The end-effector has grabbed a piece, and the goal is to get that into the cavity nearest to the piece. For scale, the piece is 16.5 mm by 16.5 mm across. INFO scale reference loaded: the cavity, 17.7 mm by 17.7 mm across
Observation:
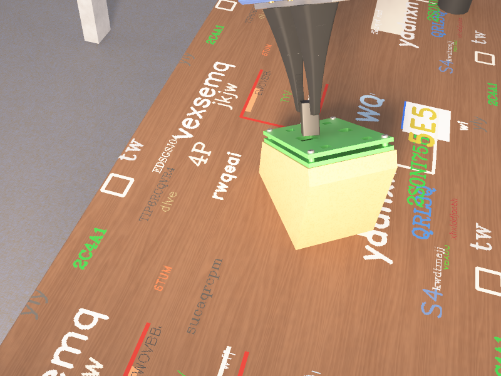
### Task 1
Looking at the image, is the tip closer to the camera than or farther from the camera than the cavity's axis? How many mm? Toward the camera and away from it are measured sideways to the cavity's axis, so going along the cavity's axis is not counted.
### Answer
Can't tell exactly from this view: probably between 2 mm farther and 18 mm farther. A closer look or another angle would help.
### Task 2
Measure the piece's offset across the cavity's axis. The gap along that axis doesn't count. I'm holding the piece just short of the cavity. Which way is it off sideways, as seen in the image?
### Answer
Right.
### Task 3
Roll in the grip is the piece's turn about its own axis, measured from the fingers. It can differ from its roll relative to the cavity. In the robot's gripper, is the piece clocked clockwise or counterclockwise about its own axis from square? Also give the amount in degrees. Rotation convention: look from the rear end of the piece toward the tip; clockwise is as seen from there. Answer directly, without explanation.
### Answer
clockwise, 26°
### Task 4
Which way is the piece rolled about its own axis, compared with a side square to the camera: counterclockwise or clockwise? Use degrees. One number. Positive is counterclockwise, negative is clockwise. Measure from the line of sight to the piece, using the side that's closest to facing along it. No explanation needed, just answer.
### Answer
6
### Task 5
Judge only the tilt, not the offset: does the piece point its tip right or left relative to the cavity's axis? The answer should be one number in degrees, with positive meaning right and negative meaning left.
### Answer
-2
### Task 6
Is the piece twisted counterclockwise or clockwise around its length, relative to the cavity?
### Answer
clockwise
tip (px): (310, 133)
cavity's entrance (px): (306, 137)
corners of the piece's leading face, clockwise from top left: (301, 132), (318, 131), (320, 134), (302, 136)
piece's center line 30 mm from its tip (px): (309, 102)
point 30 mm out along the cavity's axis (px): (304, 106)
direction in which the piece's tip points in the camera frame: [0.08, 0.95, 0.31]
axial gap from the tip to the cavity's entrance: 3 mm
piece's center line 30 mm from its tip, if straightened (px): (308, 102)
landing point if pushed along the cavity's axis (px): (310, 136)
